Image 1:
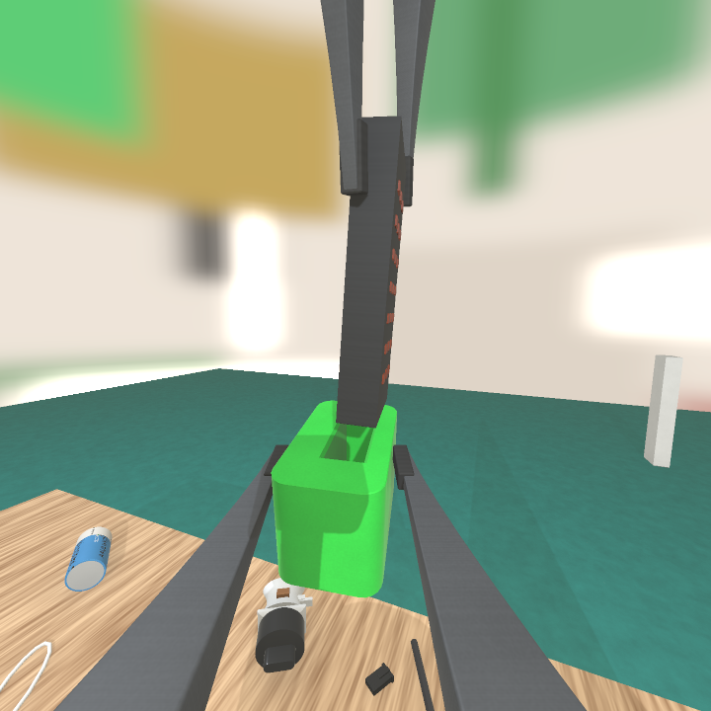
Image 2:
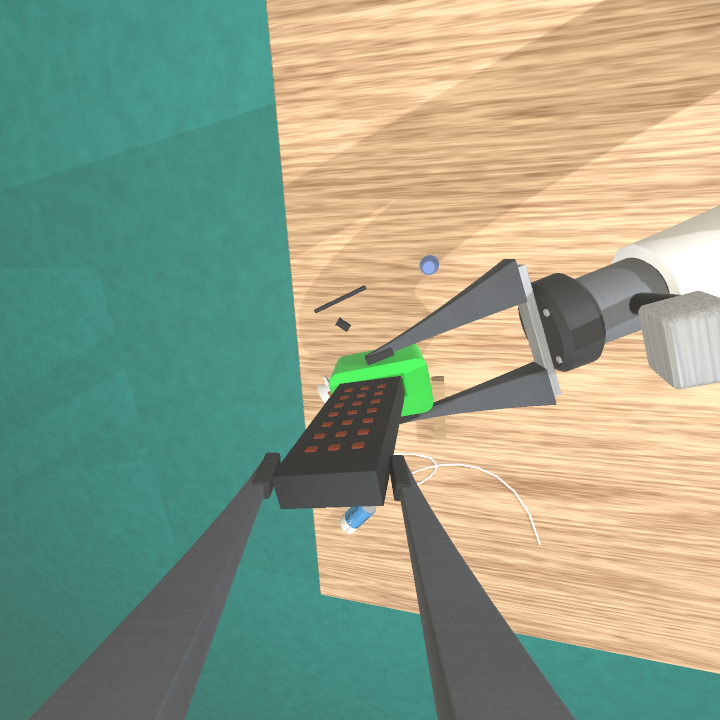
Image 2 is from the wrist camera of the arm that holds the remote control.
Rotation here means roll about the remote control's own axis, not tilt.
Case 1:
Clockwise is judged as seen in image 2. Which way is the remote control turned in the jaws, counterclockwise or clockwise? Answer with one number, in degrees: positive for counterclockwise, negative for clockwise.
14
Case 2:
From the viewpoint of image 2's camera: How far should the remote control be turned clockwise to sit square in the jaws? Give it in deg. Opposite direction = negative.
14
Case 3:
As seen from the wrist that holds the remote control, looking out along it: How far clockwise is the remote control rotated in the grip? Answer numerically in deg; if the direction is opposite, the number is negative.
-14
